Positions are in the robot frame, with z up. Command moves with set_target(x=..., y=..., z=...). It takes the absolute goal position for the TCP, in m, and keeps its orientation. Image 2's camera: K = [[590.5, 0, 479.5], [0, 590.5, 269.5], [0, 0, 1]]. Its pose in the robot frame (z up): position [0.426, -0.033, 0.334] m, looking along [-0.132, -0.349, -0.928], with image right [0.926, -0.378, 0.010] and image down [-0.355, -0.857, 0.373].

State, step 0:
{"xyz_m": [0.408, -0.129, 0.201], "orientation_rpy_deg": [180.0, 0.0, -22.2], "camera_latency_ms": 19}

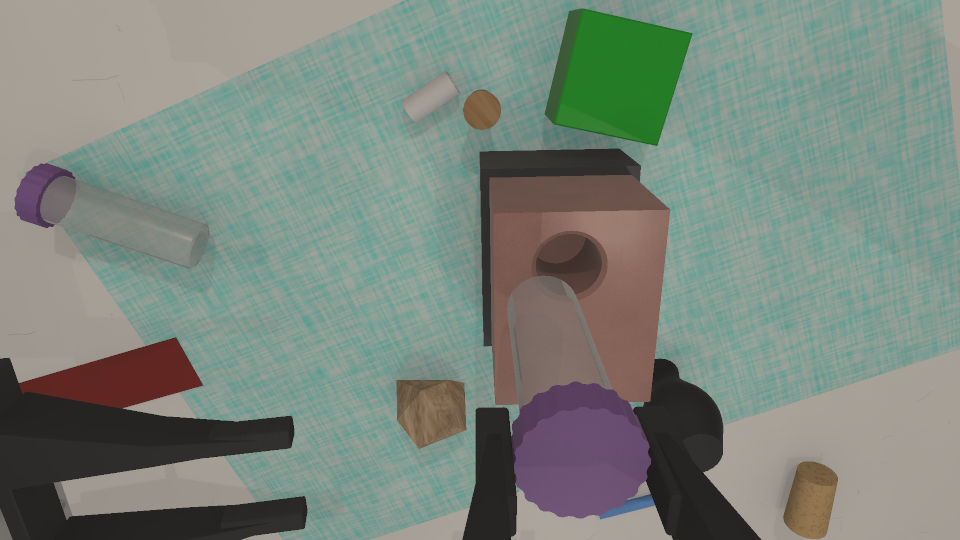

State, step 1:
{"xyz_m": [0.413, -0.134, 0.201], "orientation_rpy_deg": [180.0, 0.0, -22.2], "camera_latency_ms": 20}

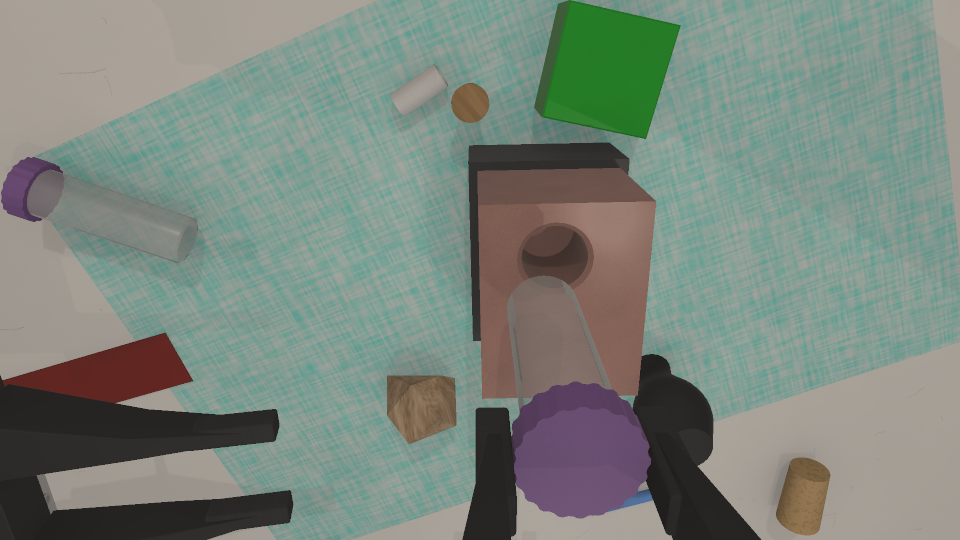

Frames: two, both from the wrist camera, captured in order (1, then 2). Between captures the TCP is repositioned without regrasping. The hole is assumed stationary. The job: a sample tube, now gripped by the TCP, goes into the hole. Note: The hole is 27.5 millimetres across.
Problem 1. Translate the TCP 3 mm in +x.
set_target(x=0.416, y=-0.134, z=0.201)
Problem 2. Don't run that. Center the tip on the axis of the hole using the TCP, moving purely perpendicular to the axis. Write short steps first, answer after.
Now at [0.413, -0.134, 0.201]
Move by [0.011, 0.008, 0.000]
x: 0.413 + 0.011 = 0.424
y: -0.134 + 0.008 = -0.126
z: 0.201 + 0.000 = 0.201
So: set_target(x=0.424, y=-0.126, z=0.201)
